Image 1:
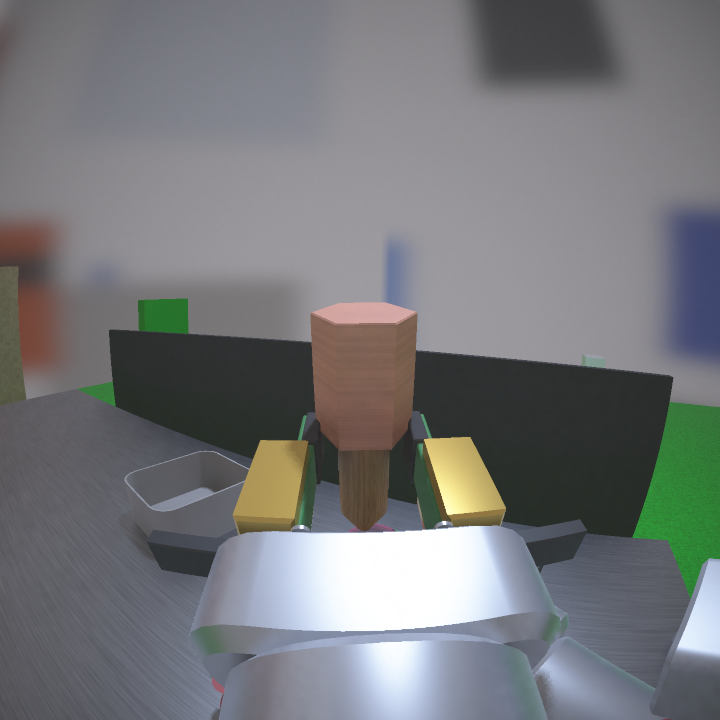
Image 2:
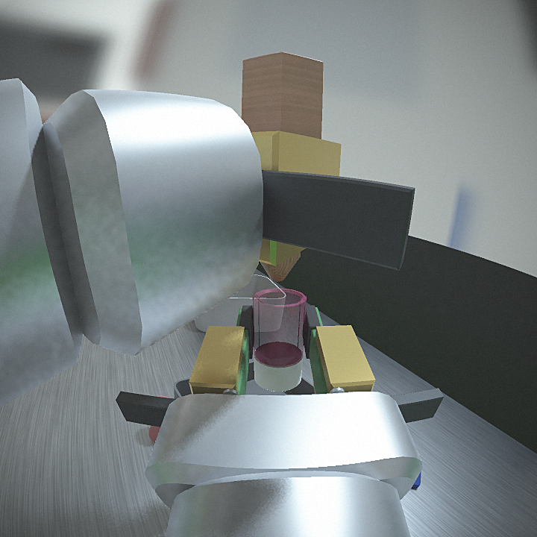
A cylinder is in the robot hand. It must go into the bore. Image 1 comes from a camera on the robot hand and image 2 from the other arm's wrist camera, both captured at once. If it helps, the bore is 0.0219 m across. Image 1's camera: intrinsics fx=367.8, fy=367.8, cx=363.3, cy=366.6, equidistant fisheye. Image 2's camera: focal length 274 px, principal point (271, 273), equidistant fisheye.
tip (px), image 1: (363, 525)
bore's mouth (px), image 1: (369, 539)
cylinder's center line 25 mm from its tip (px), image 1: (363, 487)
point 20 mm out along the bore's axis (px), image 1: (365, 508)
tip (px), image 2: (277, 278)
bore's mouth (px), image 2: (279, 296)
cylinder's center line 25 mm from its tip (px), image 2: (278, 231)
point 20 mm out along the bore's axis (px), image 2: (280, 258)
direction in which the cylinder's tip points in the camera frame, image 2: [-0.02, 0.91, 0.41]
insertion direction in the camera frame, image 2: [-0.01, 0.97, 0.26]
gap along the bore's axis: 0.0092 m
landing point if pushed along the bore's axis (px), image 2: (277, 295)
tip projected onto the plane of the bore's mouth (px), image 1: (365, 539)
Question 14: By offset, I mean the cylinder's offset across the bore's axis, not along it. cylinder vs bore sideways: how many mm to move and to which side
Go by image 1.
1.7 mm, right
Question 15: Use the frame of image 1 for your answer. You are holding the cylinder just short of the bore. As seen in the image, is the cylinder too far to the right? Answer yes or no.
No
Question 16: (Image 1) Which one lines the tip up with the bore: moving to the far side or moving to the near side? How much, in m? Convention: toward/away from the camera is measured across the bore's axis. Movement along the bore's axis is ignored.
0.0006 m to the near side
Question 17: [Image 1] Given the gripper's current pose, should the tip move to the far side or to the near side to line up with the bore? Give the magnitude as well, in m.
0.0006 m to the near side
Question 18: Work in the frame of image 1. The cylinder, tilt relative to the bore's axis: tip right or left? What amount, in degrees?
5° left
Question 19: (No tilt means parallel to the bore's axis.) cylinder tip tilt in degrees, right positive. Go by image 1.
-5
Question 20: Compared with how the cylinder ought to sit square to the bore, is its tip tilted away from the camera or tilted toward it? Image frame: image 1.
Away from the camera
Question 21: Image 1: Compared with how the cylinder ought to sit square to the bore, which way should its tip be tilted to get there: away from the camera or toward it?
Toward it
